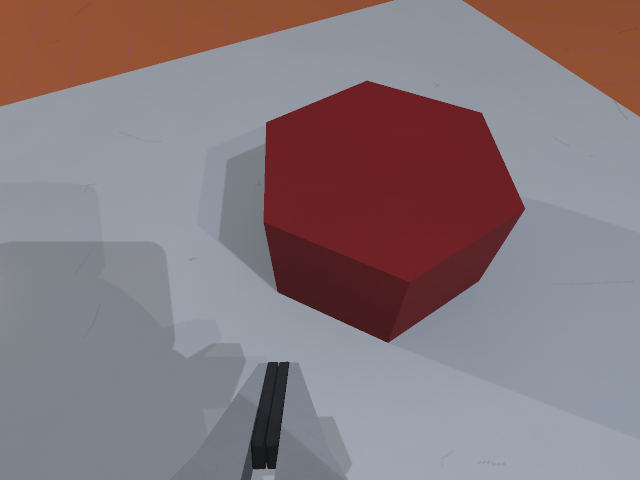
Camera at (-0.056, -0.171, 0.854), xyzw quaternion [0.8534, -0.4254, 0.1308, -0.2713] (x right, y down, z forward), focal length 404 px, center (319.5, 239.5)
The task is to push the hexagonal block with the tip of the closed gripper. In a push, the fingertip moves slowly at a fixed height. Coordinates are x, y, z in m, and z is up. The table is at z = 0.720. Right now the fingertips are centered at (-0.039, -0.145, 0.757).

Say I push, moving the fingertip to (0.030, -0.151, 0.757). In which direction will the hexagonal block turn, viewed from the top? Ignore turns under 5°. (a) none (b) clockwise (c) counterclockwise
c

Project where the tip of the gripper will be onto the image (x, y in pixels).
(438, 206)
